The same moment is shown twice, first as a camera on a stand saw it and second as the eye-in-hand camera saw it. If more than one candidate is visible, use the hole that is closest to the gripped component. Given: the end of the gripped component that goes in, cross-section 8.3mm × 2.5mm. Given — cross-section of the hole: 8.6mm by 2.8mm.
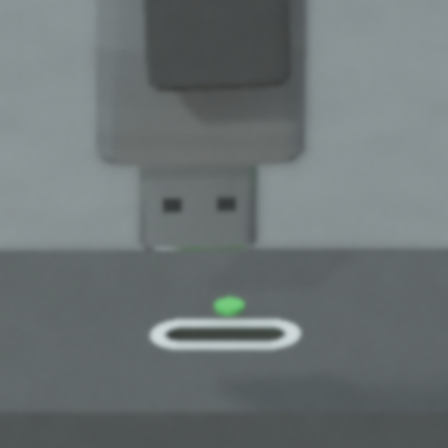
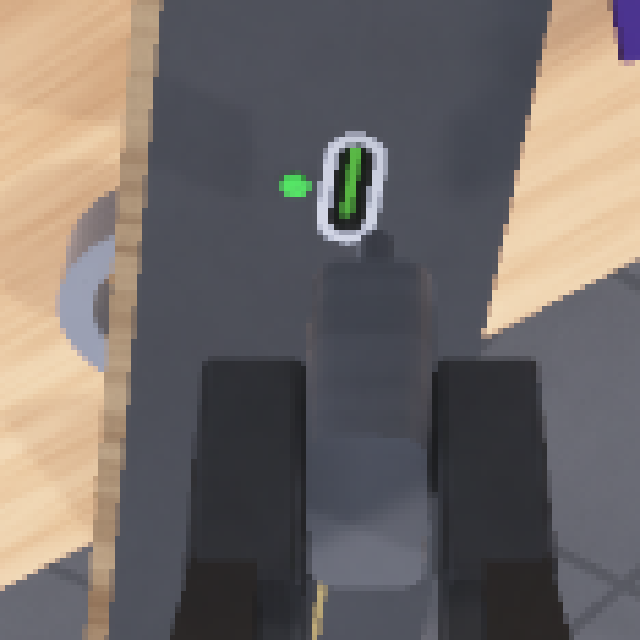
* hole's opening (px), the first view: (225, 334)
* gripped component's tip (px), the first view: (198, 244)
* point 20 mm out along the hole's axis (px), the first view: (215, 63)
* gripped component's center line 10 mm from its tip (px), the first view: (198, 105)
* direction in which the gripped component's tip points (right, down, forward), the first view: [0.00, 0.96, 0.28]
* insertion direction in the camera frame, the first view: [0.04, 0.95, 0.31]
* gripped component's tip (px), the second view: (376, 274)
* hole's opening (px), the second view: (351, 188)
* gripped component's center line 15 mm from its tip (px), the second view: (370, 415)
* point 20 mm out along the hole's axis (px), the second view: (349, 375)
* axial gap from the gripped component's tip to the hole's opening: 8 mm
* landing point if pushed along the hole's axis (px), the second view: (376, 206)
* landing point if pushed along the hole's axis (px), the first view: (202, 347)
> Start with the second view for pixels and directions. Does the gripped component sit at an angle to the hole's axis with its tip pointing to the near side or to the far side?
far side
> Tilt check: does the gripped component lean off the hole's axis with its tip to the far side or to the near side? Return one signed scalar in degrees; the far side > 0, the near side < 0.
+2
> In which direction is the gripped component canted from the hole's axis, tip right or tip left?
right
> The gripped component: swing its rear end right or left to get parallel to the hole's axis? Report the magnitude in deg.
2° right
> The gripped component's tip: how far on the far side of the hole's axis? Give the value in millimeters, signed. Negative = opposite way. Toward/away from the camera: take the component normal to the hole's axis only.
+2
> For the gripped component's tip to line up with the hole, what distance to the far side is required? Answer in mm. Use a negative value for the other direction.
-2
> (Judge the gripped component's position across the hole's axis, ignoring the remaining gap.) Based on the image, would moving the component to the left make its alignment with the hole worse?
No
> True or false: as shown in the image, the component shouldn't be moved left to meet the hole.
False
